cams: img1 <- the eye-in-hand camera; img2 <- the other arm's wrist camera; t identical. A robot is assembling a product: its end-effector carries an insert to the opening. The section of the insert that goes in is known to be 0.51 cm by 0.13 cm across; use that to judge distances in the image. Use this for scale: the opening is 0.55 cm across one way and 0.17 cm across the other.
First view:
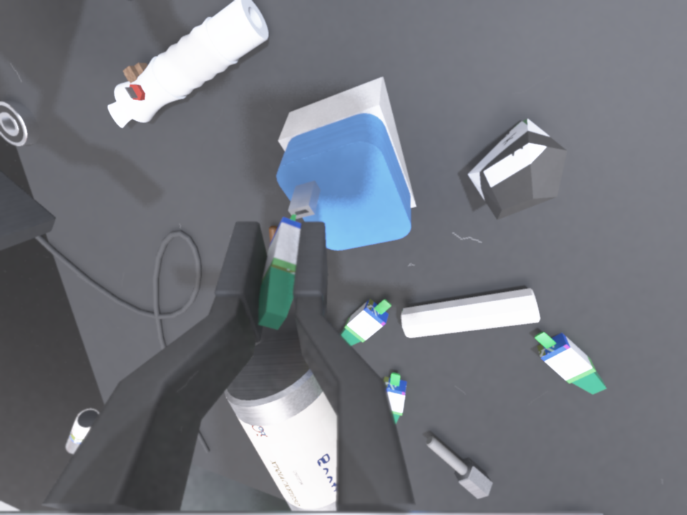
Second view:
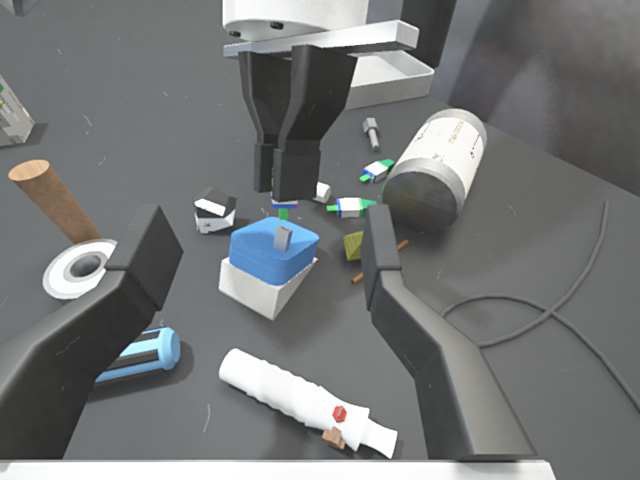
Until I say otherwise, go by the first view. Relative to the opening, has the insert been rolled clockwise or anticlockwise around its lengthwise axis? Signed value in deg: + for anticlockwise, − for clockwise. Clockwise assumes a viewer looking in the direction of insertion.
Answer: 40

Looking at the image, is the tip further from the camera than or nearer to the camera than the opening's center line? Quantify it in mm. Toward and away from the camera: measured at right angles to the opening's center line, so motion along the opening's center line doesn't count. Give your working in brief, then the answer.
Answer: The first view: tip at [292, 218], opening at [301, 212]
The second view: tip at [283, 219], opening at [284, 228]
Let g be the gap along the axis, d the offset away from the first view's camera, and s the offset to the right in the first view
s ≈ -2.5 mm
In the first view it looks 3.0 mm out along the axis: 0.72 g + 0.69 d + 0.01 s = 3.0
In the second view it looks -1.7 mm across the axis (right is positive): 0.93 d - 0.36 s = -1.7
Solving: g = 6.9 mm, d = -2.8 mm
Final answer: 2.8 mm nearer

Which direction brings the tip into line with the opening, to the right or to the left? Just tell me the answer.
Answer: right

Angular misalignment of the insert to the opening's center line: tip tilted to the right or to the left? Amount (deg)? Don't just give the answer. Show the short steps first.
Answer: Tip at [292, 218]
30 mm back along its center line: [278, 289]
If it were straight, that would be at [270, 294]
The difference has a component of 6.6 px to the right
At about 3.62 px/mm, that's 6.6 / 3.62 = 1.8 mm
Its back end leans asin(1.8 / 30) = 3° that way, so its tip points to the left
Final answer: 3° left

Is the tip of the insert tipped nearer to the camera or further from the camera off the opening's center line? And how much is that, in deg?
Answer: 7° further

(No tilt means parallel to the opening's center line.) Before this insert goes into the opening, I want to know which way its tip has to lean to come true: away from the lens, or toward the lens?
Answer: Toward the lens
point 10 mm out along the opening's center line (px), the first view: [295, 233]
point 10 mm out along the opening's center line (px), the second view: [287, 212]
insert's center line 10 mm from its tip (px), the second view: [284, 202]
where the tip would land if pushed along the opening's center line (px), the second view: [281, 230]
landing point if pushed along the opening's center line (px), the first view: [296, 205]
